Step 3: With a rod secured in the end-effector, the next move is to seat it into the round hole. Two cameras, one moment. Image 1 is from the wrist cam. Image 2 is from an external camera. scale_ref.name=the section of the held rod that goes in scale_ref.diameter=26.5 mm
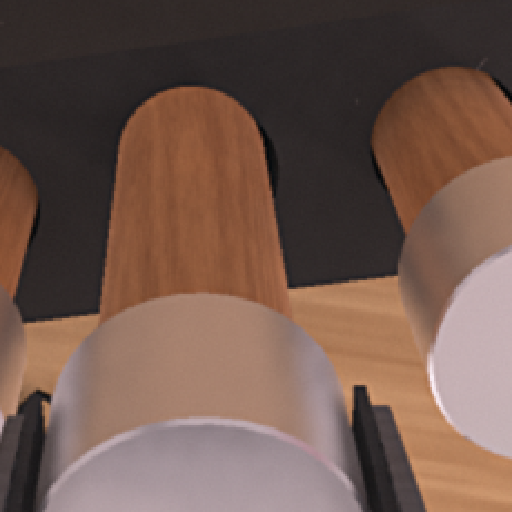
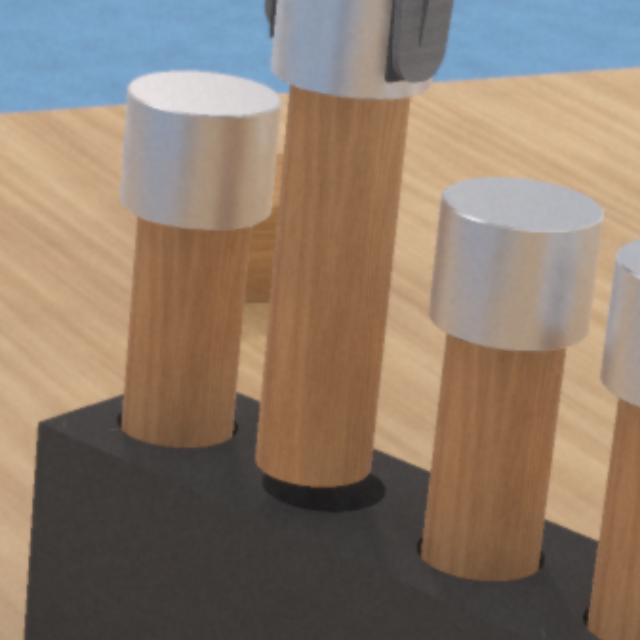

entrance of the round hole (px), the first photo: [203, 175]
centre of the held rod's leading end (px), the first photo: [191, 158]
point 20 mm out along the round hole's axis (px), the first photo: [205, 215]
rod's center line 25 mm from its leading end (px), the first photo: [192, 210]
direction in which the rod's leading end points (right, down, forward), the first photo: [-0.02, -0.51, 0.86]
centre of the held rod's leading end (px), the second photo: [313, 462]
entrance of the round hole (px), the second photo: [324, 485]
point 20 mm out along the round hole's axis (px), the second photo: [332, 406]
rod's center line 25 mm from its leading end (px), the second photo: [323, 361]
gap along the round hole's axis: 8.2 mm
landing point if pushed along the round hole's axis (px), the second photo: [310, 495]
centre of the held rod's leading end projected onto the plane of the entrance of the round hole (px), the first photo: [190, 143]

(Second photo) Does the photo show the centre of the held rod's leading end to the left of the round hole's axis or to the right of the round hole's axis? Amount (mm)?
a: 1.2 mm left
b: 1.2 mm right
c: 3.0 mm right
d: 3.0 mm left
d

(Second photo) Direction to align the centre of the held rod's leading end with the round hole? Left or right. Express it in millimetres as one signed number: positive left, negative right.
-3.0

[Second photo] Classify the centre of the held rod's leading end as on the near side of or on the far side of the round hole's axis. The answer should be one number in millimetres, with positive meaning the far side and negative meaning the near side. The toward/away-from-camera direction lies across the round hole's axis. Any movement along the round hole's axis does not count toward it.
-6.1

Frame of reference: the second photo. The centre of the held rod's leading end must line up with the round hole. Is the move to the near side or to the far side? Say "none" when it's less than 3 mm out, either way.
far side
